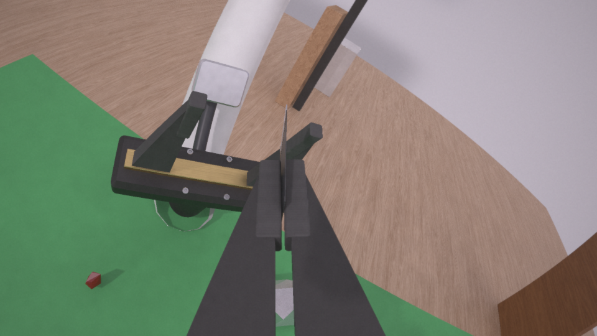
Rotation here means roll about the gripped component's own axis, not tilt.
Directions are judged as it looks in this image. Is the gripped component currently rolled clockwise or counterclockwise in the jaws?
clockwise
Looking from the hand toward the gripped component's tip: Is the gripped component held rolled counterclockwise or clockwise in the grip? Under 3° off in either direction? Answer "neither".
clockwise
